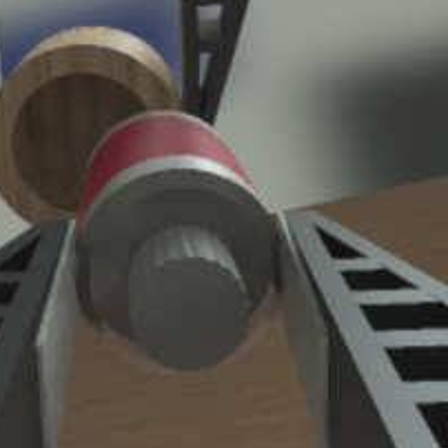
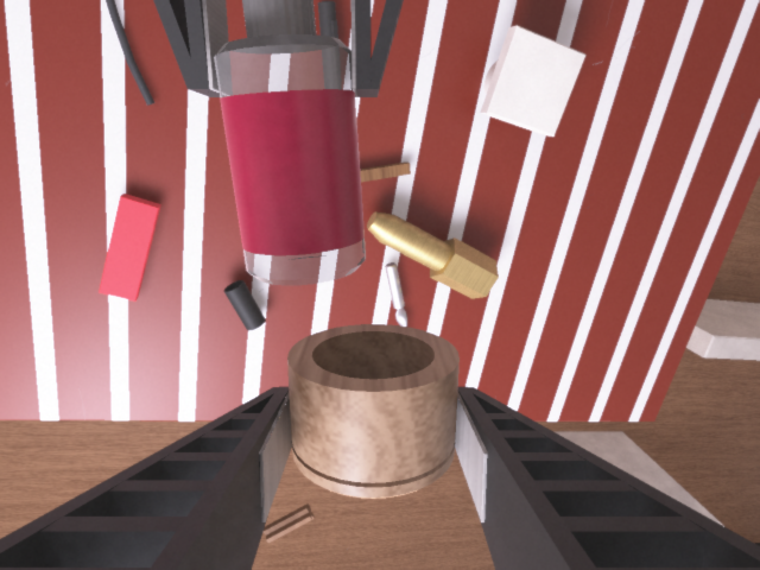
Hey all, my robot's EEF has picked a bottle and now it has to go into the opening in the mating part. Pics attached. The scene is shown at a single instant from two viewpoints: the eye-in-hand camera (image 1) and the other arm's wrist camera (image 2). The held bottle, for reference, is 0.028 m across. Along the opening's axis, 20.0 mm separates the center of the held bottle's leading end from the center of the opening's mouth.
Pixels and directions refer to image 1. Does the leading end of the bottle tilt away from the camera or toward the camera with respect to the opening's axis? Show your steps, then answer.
Leading end at (161, 184)
50 mm back along its center line: (183, 283)
If it were straight, that would be at (160, 308)
The difference has a component of 27.3 px toward the camera
At about 7.45 px/mm, that's 27.3 / 7.45 = 3.7 mm
Its tail end leans asin(3.7 / 50) = 4° that way, so its leading end points away from the camera
Answer: Away
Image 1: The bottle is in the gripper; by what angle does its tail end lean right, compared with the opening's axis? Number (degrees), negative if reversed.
3
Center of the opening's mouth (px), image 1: (84, 144)
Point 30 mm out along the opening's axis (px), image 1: (69, 191)
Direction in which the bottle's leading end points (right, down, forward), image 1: [-0.05, -0.09, 0.99]
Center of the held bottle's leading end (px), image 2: (307, 269)
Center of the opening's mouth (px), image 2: (373, 352)
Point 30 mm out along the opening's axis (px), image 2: (373, 228)
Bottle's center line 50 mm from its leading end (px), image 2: (281, 33)
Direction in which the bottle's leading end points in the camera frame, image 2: [0.06, 0.94, 0.33]
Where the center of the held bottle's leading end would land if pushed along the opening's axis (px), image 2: (310, 348)
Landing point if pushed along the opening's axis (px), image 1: (161, 153)
